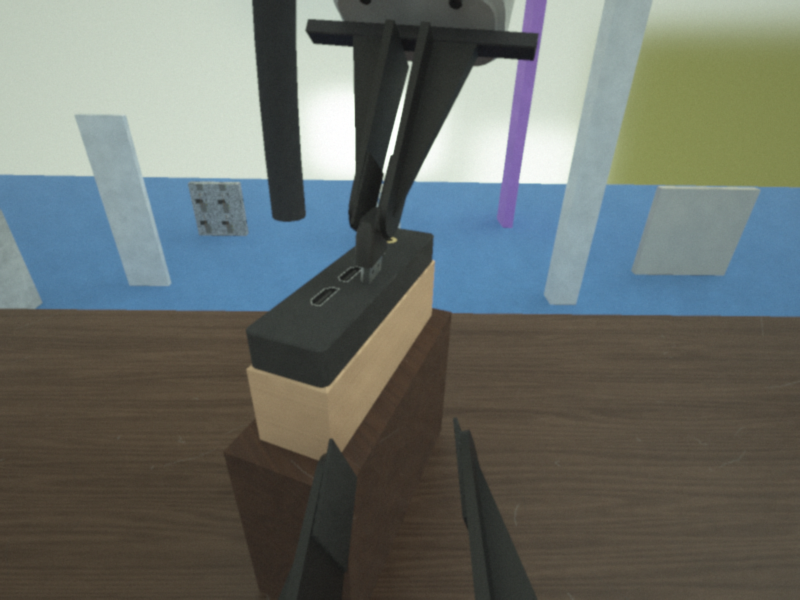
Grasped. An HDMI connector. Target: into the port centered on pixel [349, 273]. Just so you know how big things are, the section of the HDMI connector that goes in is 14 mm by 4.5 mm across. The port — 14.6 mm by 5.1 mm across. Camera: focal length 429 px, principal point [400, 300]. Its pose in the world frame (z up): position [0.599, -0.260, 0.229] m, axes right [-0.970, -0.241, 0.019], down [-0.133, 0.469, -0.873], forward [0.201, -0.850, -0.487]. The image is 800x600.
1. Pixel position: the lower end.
[369, 276]

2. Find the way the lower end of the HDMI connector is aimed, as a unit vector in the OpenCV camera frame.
[-0.09, 0.84, 0.54]

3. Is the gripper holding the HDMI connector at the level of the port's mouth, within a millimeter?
yes

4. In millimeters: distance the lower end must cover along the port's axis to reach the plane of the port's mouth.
0.6 mm

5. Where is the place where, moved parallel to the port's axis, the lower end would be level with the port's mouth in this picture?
[370, 277]

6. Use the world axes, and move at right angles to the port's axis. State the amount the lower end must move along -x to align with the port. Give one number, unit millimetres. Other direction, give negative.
-9.4

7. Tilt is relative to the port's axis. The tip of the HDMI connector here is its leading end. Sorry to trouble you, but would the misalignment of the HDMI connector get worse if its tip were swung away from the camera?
Yes

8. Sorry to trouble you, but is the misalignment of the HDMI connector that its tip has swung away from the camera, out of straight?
Yes

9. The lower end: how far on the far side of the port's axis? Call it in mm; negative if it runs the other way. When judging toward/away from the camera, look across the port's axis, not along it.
-4.3

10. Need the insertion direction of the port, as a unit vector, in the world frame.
[0.00, 0.00, -1.00]

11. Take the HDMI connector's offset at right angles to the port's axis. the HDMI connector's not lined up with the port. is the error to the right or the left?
to the right

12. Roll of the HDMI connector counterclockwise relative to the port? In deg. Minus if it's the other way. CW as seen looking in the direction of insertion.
4

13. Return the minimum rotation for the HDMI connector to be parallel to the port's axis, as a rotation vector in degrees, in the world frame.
[3, 5, 0]

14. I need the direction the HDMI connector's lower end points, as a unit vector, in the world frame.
[0.09, -0.05, -1.00]

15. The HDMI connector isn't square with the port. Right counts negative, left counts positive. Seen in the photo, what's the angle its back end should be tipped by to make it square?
4°

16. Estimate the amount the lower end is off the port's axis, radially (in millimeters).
9.5
